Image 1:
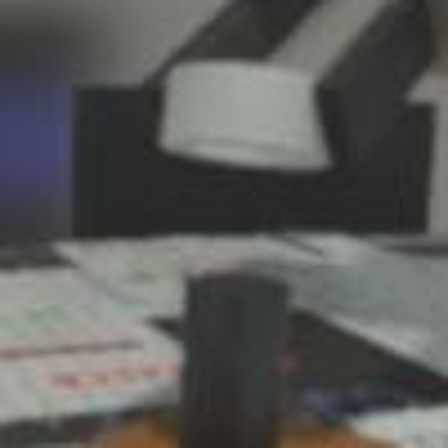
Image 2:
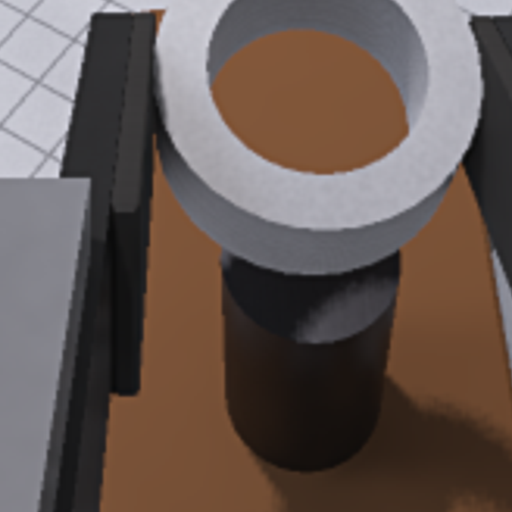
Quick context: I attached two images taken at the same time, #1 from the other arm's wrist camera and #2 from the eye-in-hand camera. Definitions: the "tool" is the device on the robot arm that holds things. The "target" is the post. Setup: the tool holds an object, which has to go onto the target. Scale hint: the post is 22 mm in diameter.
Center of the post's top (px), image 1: (237, 283)
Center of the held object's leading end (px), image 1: (244, 154)
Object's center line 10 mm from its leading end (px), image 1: (250, 105)
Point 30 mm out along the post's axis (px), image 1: (243, 136)
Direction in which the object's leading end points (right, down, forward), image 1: [-0.11, 0.98, 0.16]
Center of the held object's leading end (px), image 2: (306, 122)
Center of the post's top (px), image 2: (310, 255)
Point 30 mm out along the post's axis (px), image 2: (318, 115)
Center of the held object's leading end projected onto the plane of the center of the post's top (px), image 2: (300, 246)
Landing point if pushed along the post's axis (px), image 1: (238, 285)

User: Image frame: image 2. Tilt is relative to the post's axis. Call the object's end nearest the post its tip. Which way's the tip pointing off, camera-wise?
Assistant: Away from the camera.

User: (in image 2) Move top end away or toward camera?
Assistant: away

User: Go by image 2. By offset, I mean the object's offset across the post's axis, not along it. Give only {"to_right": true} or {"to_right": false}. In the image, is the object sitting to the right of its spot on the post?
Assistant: {"to_right": false}

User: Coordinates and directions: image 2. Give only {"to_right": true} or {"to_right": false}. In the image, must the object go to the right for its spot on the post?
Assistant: {"to_right": true}

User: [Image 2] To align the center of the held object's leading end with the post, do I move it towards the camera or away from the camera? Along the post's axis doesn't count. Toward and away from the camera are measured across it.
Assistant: Towards

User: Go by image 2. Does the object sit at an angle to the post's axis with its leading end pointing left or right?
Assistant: Left

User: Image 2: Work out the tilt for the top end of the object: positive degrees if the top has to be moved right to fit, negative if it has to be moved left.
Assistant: -4°
